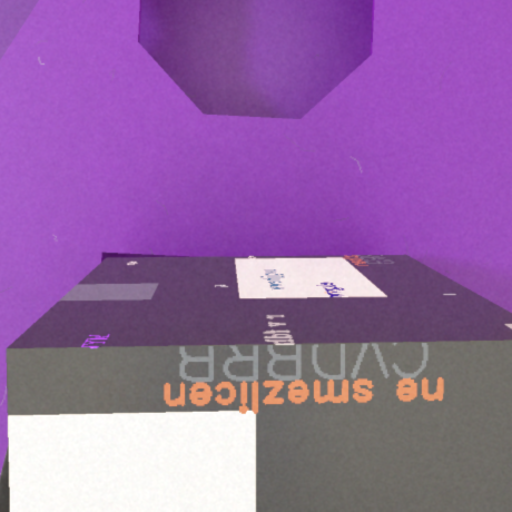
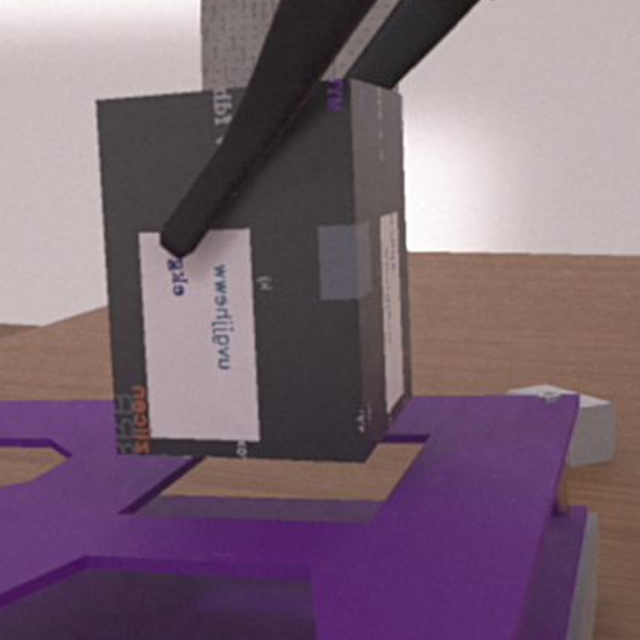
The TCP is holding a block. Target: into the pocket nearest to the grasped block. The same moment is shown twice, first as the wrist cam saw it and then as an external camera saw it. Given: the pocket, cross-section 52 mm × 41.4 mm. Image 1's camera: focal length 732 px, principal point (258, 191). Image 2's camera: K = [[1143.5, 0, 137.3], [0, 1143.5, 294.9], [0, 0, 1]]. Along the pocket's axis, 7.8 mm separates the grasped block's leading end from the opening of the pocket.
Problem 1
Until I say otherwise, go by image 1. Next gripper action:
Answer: Tilt the block's tail end 2.3 degrees toward the top of the picture, pivoting on its leading end. Twist it 3.1 degrees clockwise, as seen from its tail end. Shift the block 3.3 mm left and 1.8 mm toward the bottom of the picture. Then guide it straight in.
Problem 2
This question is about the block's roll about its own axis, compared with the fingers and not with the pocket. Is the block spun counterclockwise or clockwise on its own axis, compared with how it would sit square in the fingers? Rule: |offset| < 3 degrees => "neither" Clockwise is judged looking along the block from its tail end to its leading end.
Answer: neither
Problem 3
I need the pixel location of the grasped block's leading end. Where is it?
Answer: (258, 373)
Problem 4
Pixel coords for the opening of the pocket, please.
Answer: (239, 372)
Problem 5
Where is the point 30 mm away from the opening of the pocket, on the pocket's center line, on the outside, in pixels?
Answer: (238, 426)
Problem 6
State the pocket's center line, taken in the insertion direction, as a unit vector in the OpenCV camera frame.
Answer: [-0.02, -0.01, 1.00]
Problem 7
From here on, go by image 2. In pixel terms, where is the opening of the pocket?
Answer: (285, 470)
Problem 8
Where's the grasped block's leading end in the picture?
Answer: (276, 423)
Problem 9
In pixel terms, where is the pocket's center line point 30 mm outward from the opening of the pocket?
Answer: (269, 302)
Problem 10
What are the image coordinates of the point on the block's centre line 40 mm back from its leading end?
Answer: (266, 198)
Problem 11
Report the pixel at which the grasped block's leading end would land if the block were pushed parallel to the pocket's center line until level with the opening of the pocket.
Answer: (280, 465)
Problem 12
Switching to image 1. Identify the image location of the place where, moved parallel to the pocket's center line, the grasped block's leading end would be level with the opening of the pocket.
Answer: (257, 362)
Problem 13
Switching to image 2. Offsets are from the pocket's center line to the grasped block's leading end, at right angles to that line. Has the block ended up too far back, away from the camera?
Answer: Yes
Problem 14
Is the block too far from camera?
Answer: Yes
